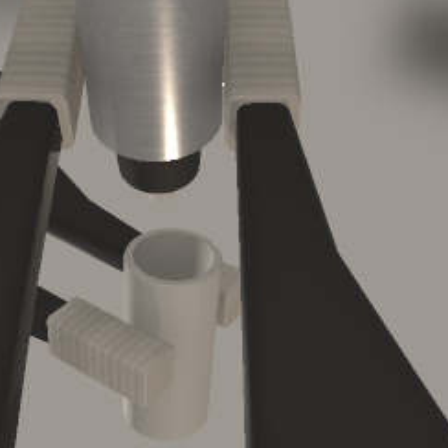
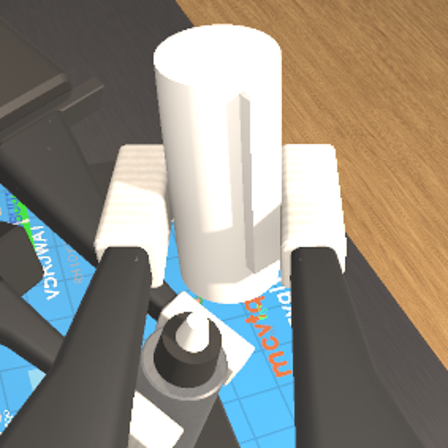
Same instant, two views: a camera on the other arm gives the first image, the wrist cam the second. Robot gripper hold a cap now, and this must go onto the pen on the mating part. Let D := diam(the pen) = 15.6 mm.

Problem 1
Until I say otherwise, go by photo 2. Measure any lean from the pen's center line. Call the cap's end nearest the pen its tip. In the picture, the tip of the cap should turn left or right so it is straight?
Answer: left

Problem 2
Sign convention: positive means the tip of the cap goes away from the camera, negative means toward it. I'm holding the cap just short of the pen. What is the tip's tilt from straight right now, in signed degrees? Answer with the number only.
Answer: -2

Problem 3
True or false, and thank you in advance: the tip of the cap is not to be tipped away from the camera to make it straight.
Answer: False

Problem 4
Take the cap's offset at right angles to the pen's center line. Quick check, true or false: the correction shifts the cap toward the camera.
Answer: True

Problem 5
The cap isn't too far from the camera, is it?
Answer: Yes, it is.

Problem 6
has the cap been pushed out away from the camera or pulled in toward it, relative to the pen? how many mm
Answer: pushed out away from the camera, 0.7 mm

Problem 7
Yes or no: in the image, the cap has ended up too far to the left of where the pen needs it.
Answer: No

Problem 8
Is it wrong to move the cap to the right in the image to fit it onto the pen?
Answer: Yes
